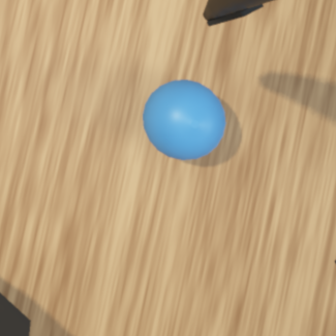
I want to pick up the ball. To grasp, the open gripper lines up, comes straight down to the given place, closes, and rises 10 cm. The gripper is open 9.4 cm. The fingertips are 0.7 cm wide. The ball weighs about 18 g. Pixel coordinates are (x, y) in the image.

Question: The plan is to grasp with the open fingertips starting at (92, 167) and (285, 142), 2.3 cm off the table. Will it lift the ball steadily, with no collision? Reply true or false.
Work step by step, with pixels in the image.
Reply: Way in: clear.
The fingers overlap it by 1.1 cm from their tips.
They meet a corner or a slope.
That's too steep for friction to hold.
Answer: false
